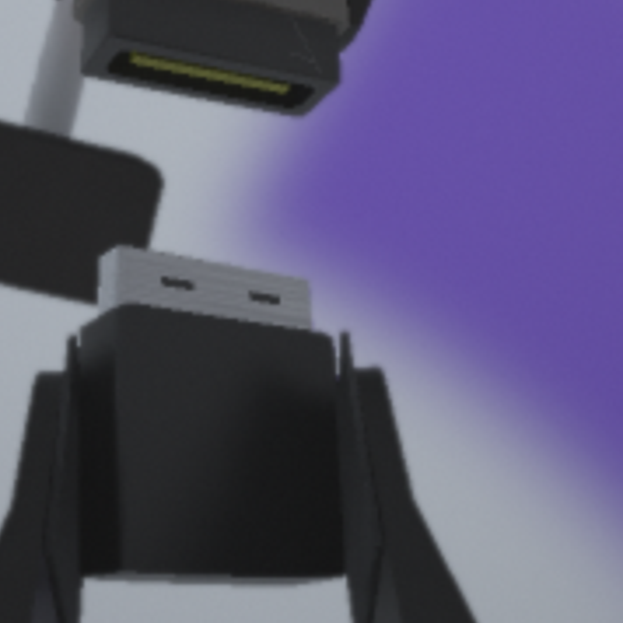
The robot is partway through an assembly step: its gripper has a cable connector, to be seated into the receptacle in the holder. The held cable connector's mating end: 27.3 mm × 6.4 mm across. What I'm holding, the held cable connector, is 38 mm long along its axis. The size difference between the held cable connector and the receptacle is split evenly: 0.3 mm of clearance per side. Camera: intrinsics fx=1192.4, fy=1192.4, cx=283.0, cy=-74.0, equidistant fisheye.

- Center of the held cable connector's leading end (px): (207, 270)
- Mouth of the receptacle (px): (212, 80)
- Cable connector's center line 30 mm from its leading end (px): (213, 512)
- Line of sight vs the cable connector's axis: 71°
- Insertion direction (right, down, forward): [-0.04, -0.81, 0.58]
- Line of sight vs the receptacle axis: 62°
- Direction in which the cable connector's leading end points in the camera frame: [-0.04, -0.81, 0.58]
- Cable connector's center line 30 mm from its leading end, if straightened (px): (213, 512)
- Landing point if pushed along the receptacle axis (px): (205, 88)
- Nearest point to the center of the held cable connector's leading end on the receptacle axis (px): (215, 264)
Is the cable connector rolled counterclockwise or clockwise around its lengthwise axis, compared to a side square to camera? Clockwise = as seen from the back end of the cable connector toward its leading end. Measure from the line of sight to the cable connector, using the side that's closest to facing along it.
Clockwise
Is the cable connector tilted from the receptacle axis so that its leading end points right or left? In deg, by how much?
0°
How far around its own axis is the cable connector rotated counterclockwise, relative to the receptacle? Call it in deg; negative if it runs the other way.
-7
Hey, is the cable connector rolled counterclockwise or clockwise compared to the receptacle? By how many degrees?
Clockwise, 7°
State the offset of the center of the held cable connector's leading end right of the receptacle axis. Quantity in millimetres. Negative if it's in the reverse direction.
-0.9
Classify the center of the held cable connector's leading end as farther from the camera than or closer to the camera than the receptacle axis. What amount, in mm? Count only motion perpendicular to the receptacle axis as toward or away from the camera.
Farther, 2.1 mm
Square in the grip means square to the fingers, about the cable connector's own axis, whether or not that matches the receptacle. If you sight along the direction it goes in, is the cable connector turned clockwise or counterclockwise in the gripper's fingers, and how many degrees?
Clockwise, 30 degrees
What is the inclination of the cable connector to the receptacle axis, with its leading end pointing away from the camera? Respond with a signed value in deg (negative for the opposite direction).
0
